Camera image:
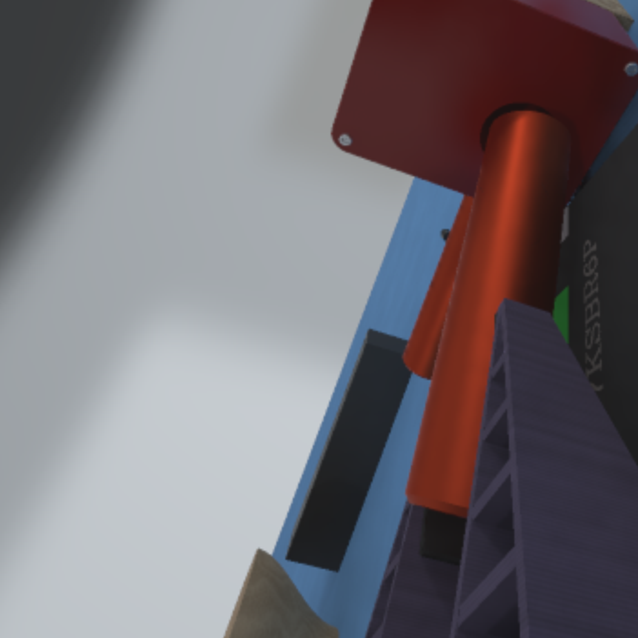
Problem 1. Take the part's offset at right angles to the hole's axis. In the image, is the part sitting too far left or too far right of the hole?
Right
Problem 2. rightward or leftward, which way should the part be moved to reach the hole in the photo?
leftward
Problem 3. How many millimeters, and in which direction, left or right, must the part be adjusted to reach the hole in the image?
3 mm, left
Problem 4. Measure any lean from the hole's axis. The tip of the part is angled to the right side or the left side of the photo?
It is angled to the right side.
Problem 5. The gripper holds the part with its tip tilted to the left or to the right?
The tip is tilted to the right.
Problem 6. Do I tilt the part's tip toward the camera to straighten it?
No.
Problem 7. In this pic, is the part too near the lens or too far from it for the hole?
Too near
